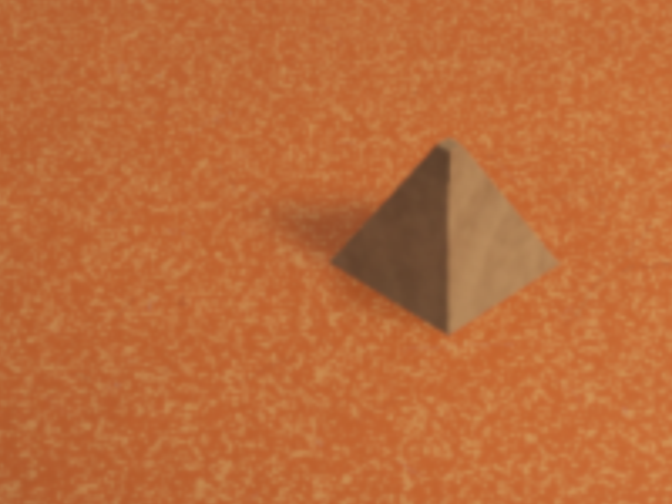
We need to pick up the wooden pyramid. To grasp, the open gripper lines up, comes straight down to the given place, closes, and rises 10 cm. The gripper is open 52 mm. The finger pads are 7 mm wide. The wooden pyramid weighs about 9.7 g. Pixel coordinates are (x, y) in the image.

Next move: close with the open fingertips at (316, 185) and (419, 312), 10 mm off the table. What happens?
It slips out as the fingers close.
